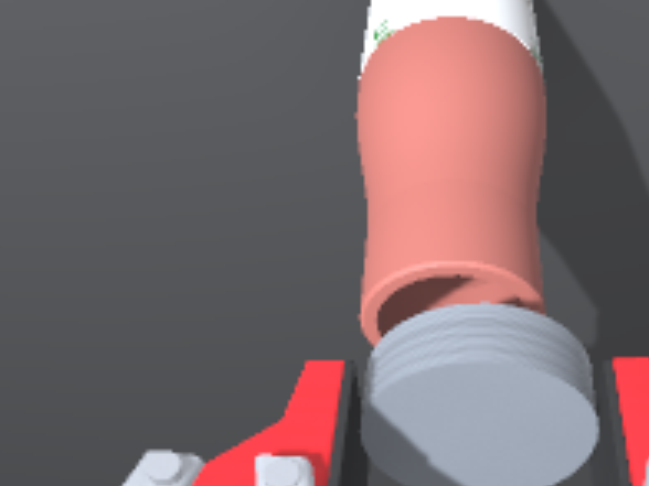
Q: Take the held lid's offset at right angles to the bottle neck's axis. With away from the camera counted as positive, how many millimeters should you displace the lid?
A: -3.2 mm
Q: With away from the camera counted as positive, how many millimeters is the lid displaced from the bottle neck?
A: 3.2 mm
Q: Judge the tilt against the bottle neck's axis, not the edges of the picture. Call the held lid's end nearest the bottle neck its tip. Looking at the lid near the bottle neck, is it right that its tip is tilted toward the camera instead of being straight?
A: No
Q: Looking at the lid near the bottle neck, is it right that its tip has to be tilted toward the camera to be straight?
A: Yes
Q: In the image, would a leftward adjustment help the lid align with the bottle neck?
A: Yes
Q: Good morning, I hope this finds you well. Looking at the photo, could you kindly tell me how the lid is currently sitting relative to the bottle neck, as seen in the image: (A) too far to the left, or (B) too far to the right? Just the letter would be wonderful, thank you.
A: B
